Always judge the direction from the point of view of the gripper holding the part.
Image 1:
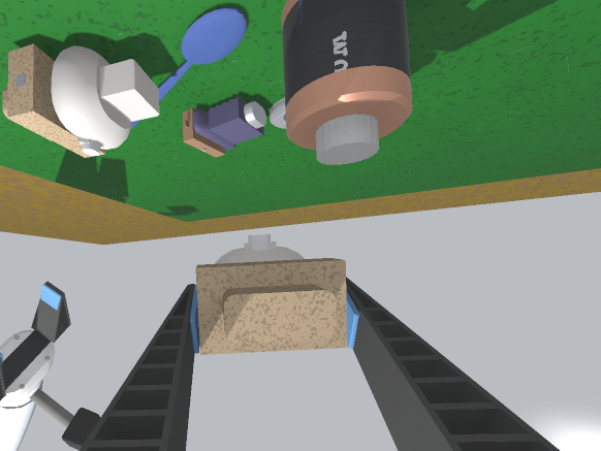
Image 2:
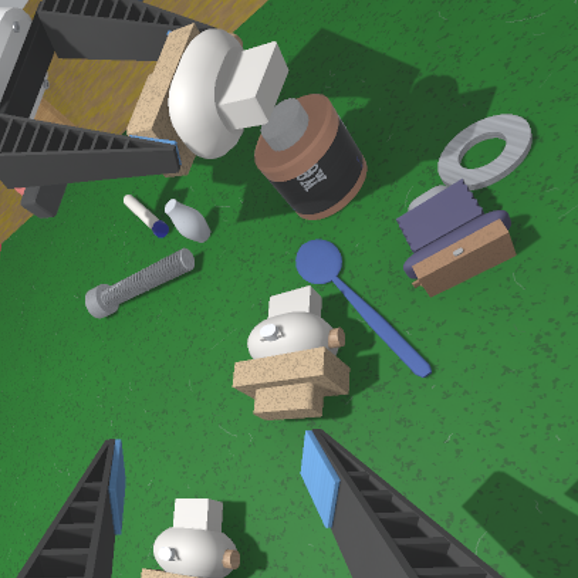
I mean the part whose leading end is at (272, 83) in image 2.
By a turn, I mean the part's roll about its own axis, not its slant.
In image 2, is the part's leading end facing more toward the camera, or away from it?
toward
